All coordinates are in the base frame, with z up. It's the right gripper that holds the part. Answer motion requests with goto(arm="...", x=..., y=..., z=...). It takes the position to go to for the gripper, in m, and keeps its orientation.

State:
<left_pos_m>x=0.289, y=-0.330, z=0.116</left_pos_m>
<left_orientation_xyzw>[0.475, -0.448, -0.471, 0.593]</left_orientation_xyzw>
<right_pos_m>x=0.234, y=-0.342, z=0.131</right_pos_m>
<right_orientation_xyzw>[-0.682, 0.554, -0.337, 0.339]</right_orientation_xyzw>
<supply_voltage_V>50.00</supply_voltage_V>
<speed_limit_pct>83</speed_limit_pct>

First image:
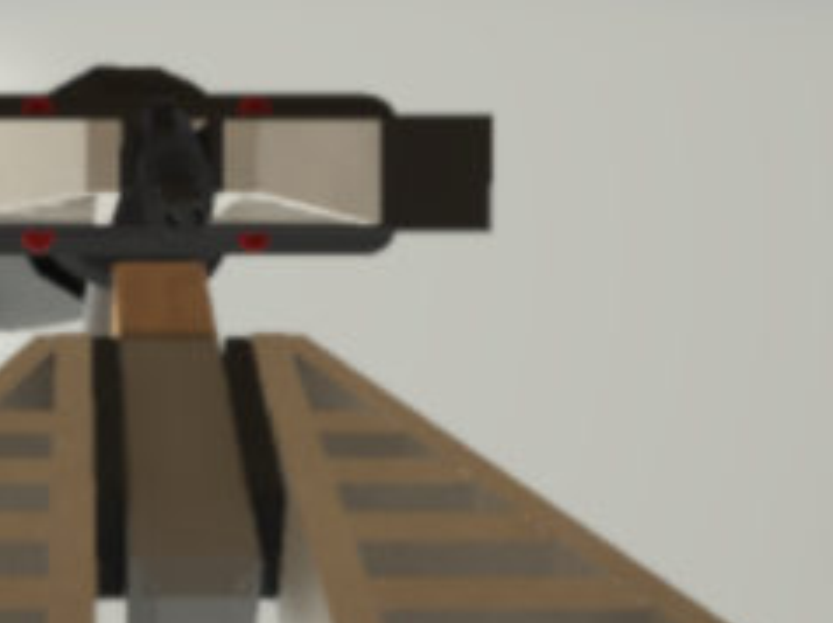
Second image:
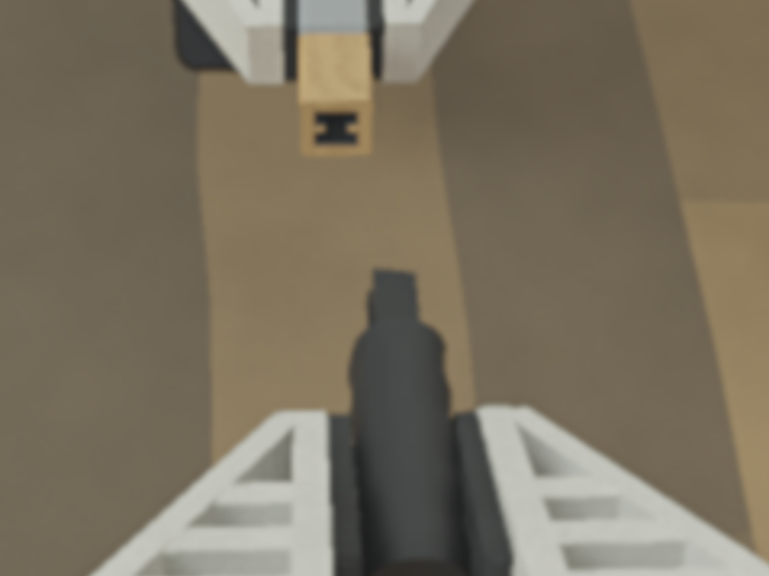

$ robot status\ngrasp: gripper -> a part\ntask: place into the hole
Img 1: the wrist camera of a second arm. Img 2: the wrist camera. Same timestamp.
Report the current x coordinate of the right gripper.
0.234

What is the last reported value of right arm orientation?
[-0.682, 0.554, -0.337, 0.339]

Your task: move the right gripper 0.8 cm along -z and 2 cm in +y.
goto(arm="right", x=0.234, y=-0.322, z=0.123)
